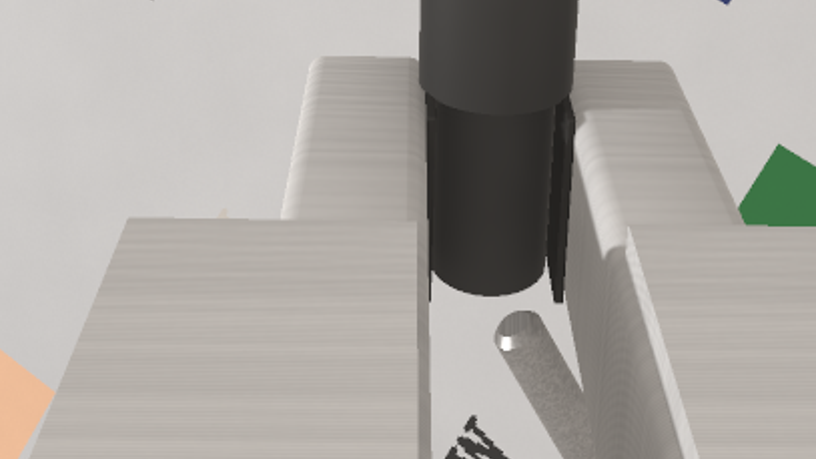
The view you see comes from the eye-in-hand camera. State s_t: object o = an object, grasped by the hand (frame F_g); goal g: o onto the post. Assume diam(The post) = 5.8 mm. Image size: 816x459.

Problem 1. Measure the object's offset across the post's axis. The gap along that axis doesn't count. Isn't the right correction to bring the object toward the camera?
Yes

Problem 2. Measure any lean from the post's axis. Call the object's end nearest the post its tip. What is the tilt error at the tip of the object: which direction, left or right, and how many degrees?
Left, 27°

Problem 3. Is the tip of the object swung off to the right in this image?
No.

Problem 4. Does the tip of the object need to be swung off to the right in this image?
Yes.
